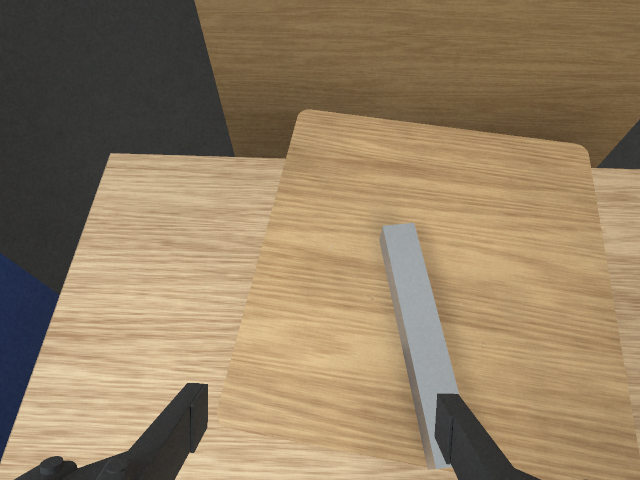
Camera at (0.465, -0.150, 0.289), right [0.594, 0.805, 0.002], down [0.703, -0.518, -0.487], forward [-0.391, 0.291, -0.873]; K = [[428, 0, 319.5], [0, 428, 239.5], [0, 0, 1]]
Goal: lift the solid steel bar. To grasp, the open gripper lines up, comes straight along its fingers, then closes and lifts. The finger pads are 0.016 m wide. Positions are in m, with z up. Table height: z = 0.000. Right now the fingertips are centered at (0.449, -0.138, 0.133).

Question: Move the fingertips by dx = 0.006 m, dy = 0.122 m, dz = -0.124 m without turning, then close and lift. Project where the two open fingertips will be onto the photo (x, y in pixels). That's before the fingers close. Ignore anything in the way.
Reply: (413, 325) and (529, 330)

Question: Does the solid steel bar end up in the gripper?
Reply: No

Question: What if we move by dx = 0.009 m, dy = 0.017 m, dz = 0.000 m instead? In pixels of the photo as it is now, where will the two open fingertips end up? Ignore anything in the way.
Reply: (262, 396) and (488, 405)

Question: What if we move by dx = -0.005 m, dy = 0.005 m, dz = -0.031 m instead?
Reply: (229, 398) and (417, 405)

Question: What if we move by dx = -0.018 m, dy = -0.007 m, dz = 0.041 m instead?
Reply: (118, 344) and (405, 356)

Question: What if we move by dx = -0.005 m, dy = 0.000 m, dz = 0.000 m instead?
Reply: (200, 392) and (425, 402)
